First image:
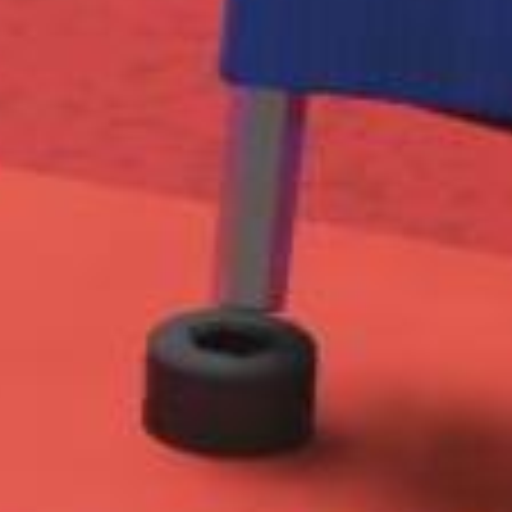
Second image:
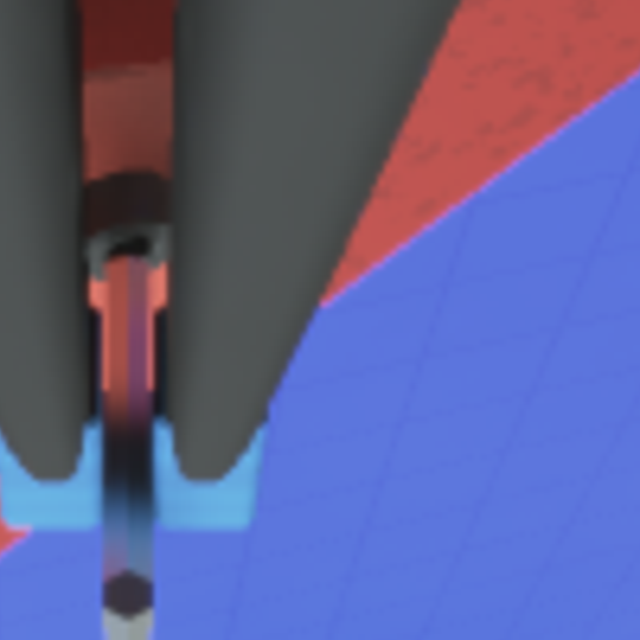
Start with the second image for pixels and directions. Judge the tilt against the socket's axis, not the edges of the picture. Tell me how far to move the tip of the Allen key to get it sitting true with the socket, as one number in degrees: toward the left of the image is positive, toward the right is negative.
16°

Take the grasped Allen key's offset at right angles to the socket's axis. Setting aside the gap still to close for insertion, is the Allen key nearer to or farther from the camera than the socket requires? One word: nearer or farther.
nearer

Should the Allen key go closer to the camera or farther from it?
Farther

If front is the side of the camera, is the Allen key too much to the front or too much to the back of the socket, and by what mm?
Too much to the front, 0.8 mm.

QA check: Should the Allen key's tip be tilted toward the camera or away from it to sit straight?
The tip should be tilted 4° toward the camera.
